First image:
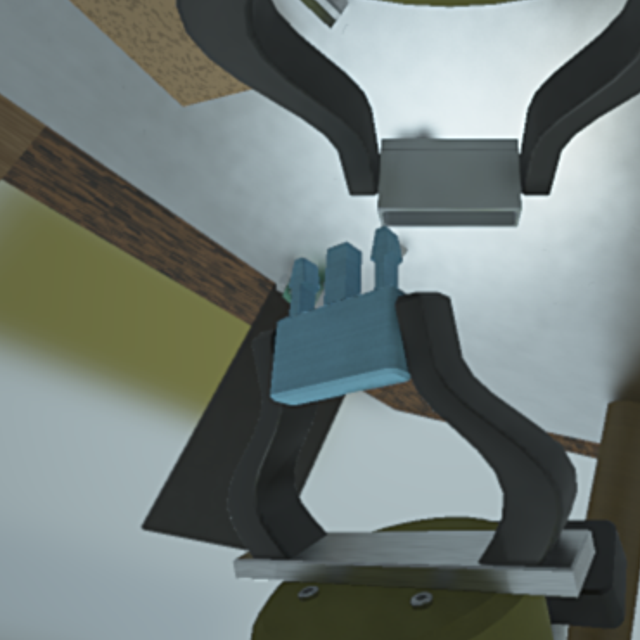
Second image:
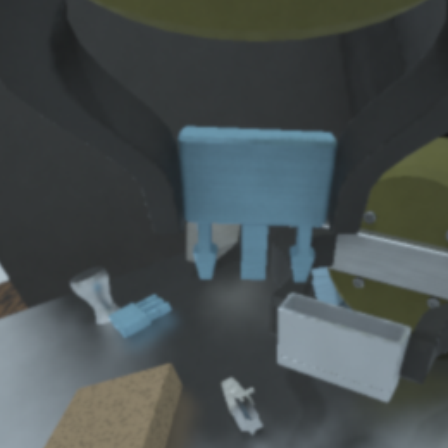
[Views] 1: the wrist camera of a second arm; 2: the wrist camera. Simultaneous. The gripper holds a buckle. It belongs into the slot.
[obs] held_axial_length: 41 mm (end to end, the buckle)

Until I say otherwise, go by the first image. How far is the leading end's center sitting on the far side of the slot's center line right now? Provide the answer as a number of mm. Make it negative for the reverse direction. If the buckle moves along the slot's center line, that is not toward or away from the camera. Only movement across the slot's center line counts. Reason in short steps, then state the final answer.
The first image: leading end at (344, 248), slot at (449, 218)
The second image: leading end at (253, 274), slot at (342, 317)
Let g be the gap along the axis, d the offset away from the first image's camera, and s the offset to the right in the first image
s ≈ -29.3 mm
In the first image it looks 8.4 mm out along the axis: 0.85 g + 0.53 d + 0.06 s = 8.4
In the second image it looks 10.4 mm out along the axis: 0.8 g - 0.55 d - 0.25 s = 10.4
Solving: g = 8.1 mm, d = 6.2 mm
=> 6.2

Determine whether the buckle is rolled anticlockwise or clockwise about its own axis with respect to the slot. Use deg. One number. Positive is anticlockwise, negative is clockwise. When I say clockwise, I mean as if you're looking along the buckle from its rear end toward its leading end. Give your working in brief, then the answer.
Across its leading end, its midline runs from (301, 265) to (392, 231)
Matched to the slot, that would run from (286, 251) to (402, 246)
So it's rolled about 29° anticlockwise
=> 29

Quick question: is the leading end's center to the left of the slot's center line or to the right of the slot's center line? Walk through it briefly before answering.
Leading end at (344, 248), slot at (449, 218)
Gap along the axis ≈ 8.1 mm
Pushed straight in, it lands at (346, 223)
Its miss has a component of 102.7 px to the left
Scale that way ≈ 3.51 px/mm
Offset = 102.7 / 3.51 = 29.3 mm
=> Left

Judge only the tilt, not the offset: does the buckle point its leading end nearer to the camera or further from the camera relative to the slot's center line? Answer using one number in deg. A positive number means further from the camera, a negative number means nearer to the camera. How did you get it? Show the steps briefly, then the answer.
Leading end at (344, 248)
30 mm back along its center line: (340, 347)
If it were straight, that would be at (336, 349)
The difference has a component of 2.0 px nearer to the camera
At about 1.18 px/mm, that's 2.0 / 1.18 = 1.7 mm
Its rear end leans asin(1.7 / 30) = 3° that way, so its leading end points further from the camera
=> 3
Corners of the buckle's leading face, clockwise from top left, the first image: (293, 260), (385, 225), (399, 236), (309, 269)
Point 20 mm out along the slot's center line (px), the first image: (449, 282)
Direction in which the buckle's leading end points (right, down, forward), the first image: [-0.04, -0.92, 0.38]
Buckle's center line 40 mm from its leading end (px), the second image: (258, 140)
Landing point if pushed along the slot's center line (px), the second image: (253, 296)
